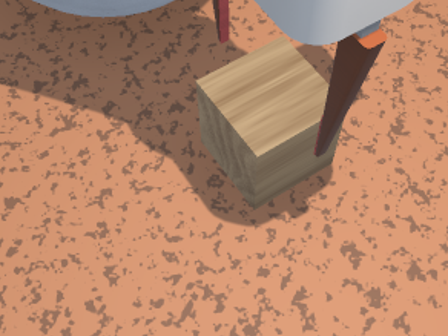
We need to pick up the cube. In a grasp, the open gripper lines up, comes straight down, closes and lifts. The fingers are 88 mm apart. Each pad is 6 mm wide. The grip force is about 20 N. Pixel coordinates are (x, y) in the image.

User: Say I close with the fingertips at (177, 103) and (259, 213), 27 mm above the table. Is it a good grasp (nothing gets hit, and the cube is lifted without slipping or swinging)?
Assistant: No
